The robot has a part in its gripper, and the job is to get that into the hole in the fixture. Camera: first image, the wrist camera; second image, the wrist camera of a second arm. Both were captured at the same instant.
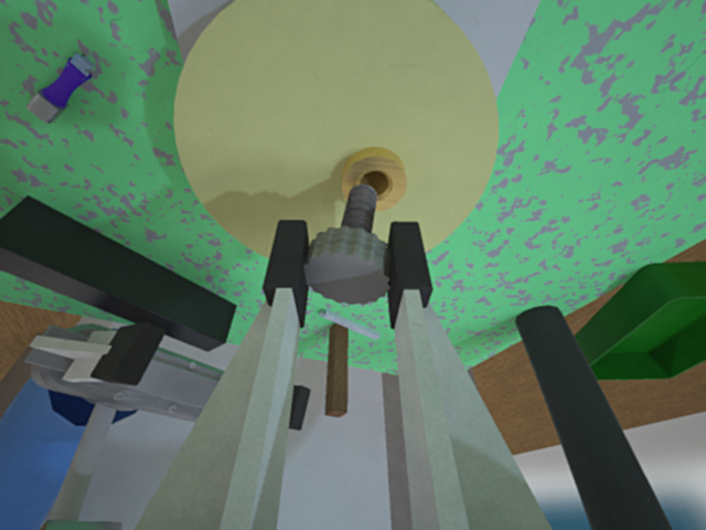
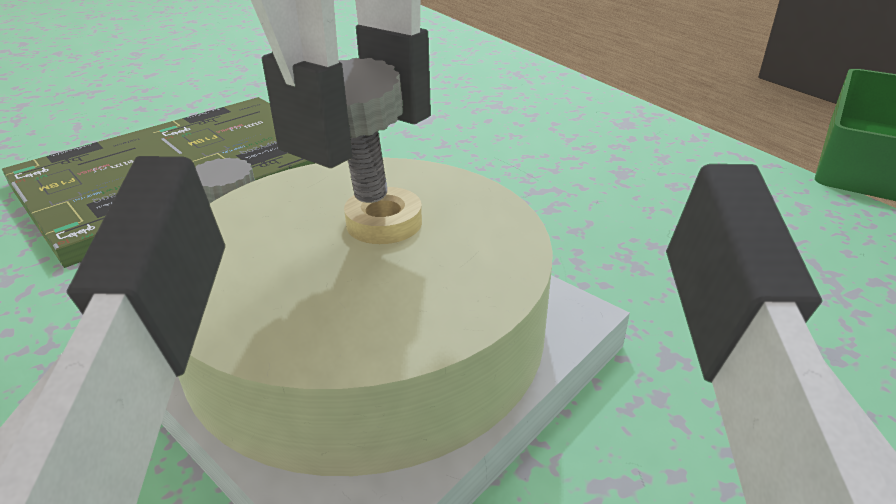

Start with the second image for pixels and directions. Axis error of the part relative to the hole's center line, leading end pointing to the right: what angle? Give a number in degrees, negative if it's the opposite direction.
3.4
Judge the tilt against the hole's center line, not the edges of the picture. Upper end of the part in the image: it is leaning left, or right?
left
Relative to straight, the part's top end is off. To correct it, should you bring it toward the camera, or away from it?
away
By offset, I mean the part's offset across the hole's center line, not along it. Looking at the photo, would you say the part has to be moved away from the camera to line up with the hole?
Yes
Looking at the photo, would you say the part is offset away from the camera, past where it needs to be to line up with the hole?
No
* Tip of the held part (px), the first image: (363, 195)
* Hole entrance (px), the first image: (374, 186)
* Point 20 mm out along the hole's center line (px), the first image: (376, 216)
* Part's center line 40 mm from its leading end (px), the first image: (347, 274)
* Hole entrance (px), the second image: (382, 205)
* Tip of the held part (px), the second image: (371, 193)
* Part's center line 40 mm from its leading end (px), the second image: (353, 89)
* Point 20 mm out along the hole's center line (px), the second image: (378, 154)
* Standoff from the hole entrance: 0.72 cm
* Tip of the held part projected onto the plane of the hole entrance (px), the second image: (372, 210)
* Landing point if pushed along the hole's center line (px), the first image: (362, 185)
